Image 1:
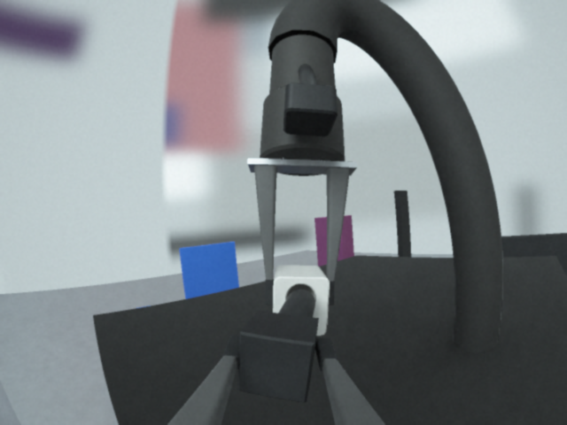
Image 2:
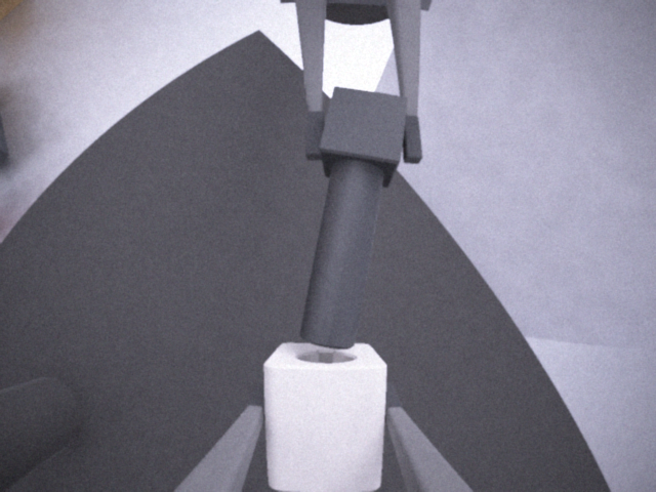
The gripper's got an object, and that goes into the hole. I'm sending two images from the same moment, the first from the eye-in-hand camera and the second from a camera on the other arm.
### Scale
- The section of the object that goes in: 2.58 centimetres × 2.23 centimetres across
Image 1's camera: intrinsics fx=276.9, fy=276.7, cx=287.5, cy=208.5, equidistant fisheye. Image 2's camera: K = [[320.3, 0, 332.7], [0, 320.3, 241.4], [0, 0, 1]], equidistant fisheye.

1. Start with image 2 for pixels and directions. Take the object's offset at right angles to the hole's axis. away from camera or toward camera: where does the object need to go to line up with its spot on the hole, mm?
toward camera, 2.2 mm
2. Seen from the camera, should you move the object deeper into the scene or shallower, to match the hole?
Shallower
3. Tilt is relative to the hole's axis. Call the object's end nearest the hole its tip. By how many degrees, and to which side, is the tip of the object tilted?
9.9° to the left
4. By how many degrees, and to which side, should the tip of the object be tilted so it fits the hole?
9.9° to the right
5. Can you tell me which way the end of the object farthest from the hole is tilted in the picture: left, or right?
Right
